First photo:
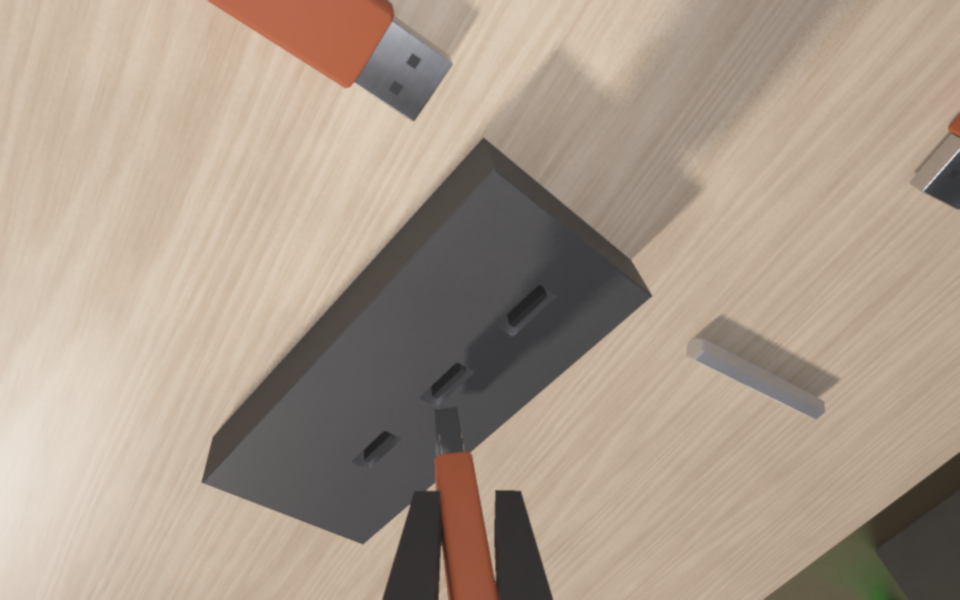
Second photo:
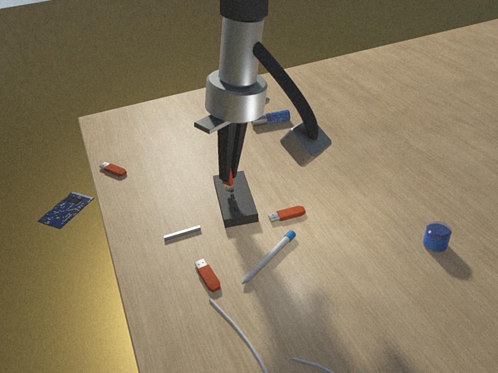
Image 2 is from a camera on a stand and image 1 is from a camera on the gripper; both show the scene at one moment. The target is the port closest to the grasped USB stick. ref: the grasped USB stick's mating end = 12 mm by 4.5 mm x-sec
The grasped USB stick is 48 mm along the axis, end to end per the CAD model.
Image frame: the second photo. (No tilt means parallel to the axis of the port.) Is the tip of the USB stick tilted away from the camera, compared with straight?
No

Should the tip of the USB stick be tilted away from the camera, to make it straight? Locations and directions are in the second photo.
Yes

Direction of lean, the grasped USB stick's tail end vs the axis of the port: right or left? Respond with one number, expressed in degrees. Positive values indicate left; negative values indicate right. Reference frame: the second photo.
4

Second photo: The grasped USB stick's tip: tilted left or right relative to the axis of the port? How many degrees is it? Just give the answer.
right, 4°

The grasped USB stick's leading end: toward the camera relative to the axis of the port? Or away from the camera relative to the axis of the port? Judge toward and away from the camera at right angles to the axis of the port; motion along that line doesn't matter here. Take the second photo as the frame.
away

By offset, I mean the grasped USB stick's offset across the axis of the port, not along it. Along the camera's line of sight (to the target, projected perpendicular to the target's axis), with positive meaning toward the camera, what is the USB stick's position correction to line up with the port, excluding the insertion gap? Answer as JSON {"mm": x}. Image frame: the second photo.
{"mm": 3.9}

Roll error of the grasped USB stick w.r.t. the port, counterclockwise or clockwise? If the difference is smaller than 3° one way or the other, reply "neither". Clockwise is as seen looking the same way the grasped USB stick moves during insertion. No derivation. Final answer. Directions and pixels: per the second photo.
counterclockwise
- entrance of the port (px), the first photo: (446, 385)
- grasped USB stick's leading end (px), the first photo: (445, 426)
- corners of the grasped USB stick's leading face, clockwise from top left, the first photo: (434, 408), (456, 406), (456, 444), (435, 446)
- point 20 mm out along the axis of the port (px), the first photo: (456, 458)
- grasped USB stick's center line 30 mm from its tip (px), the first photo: (466, 561)
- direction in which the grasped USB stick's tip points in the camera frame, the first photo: [-0.16, -0.64, 0.76]
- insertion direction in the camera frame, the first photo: [-0.14, -0.59, 0.80]
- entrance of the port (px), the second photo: (232, 196)
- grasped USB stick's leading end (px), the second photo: (229, 190)
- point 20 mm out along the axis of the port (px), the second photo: (231, 184)
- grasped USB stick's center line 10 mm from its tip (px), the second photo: (228, 184)
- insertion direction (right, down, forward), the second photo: [0.06, 0.78, 0.62]
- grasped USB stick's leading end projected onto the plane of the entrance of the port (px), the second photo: (230, 195)
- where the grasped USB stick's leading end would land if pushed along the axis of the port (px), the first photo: (442, 402)

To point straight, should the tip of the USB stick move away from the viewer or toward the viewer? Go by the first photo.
away
